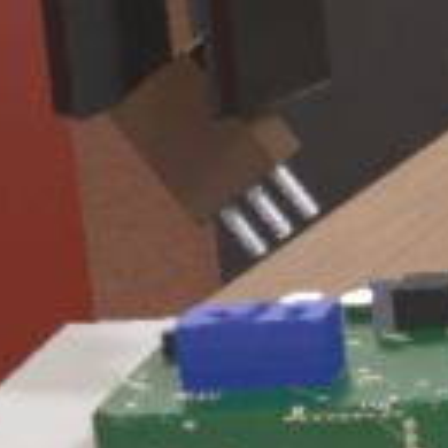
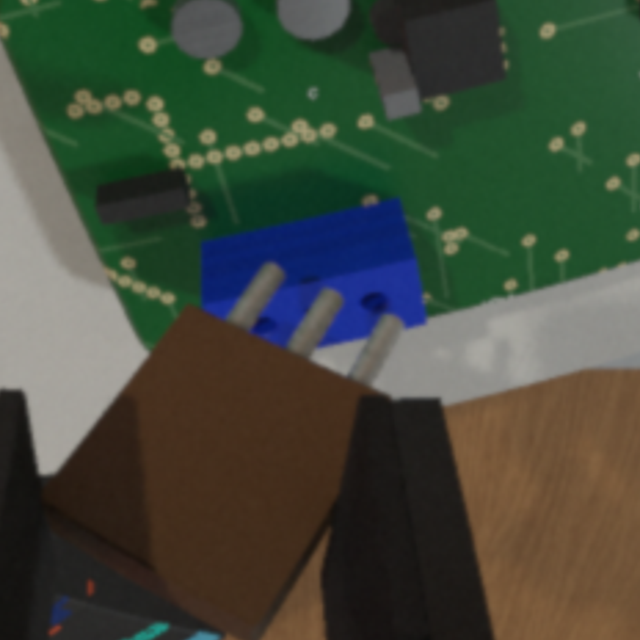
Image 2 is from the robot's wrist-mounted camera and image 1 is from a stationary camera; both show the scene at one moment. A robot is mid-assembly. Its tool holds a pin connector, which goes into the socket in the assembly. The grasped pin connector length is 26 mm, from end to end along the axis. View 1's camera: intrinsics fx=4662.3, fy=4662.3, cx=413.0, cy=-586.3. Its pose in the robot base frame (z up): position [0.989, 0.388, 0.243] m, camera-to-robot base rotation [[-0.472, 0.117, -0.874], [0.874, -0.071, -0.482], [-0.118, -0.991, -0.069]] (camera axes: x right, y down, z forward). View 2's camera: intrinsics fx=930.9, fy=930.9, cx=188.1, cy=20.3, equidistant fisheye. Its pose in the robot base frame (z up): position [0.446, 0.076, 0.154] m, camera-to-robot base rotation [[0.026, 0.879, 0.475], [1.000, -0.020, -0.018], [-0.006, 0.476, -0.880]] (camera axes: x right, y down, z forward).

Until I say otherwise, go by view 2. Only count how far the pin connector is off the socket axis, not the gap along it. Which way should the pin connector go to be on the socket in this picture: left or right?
left
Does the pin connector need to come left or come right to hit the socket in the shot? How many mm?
Left, 1.4 mm
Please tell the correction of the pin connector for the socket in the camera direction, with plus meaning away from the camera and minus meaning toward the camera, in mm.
+9.6 mm
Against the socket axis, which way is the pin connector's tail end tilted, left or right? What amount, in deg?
33 deg left
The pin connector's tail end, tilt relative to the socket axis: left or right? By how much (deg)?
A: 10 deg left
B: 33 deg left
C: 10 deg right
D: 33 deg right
B
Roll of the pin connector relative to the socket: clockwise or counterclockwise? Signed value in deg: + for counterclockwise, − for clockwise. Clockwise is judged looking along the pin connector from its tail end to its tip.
-16
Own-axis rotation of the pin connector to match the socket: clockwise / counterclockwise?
counterclockwise
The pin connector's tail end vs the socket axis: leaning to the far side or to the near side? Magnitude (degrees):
4 deg to the far side
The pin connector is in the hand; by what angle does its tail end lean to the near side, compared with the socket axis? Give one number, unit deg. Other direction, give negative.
-4
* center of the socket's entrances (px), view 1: (256, 312)
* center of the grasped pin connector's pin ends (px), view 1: (287, 233)
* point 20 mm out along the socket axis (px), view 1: (237, 153)
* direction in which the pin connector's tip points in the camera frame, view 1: [0.63, 0.77, -0.07]
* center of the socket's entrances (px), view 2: (317, 316)
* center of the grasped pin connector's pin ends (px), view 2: (332, 297)
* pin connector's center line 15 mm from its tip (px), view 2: (233, 450)
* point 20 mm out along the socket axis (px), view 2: (342, 504)
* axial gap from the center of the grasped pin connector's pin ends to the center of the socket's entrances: 7.2 mm
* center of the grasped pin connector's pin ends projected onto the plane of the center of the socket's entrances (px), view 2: (322, 235)
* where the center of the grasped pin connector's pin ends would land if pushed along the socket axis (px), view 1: (294, 289)
